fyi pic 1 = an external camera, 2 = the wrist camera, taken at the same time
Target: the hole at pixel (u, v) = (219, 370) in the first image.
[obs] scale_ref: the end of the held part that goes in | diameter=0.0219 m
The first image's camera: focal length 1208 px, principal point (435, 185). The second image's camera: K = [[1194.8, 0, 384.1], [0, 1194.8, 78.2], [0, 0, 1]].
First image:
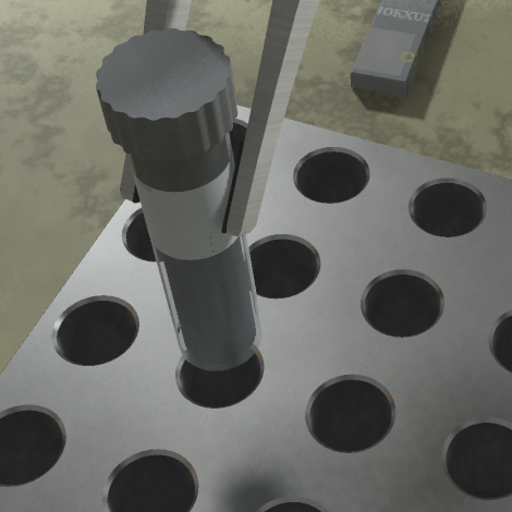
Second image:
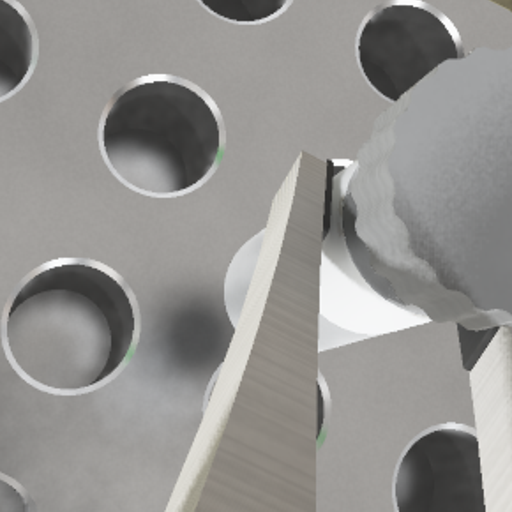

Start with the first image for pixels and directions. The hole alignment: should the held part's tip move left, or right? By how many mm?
2 mm left

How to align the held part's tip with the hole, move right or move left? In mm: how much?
2 mm left

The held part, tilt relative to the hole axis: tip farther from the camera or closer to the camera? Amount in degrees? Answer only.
0.0°

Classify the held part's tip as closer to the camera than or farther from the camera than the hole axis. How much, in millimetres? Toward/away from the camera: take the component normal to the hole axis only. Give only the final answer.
19 mm closer
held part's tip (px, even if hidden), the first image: (221, 337)
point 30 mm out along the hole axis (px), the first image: (206, 310)
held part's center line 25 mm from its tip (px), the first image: (208, 279)
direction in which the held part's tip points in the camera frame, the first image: [-0.01, 0.67, 0.74]
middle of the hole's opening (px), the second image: (268, 409)
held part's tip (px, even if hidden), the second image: (286, 292)
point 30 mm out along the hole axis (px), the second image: (307, 404)
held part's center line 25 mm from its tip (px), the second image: (327, 272)
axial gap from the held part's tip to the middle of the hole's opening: 42 mm
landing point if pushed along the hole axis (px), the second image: (235, 317)
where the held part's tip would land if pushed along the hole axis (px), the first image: (239, 422)

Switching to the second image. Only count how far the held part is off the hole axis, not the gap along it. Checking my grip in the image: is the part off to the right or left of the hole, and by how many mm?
Left, 7 mm

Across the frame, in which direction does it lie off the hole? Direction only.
left
